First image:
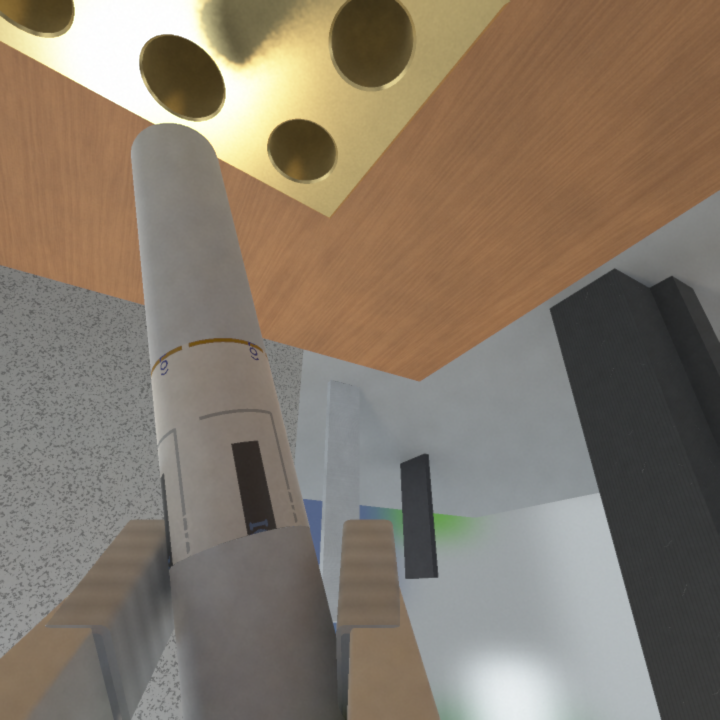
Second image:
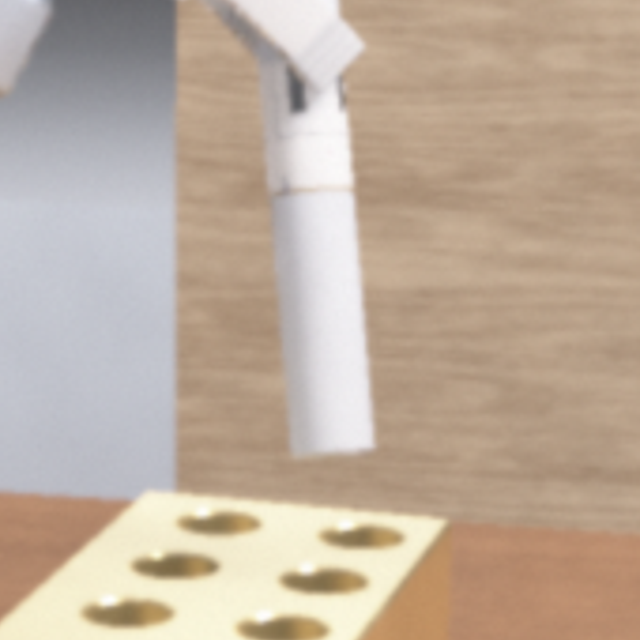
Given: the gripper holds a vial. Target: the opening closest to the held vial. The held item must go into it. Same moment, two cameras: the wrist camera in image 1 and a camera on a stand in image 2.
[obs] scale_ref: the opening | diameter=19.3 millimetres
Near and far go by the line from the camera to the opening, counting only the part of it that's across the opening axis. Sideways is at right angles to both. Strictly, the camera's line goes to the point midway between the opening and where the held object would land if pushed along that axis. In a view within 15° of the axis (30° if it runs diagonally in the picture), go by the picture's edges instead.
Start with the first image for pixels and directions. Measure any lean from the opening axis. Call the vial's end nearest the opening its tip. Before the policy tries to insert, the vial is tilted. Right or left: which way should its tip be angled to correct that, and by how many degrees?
Right, 14.7 degrees

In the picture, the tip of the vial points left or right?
left

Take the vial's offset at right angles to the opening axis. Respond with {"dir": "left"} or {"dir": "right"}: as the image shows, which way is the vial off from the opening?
{"dir": "right"}

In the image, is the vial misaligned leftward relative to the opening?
No
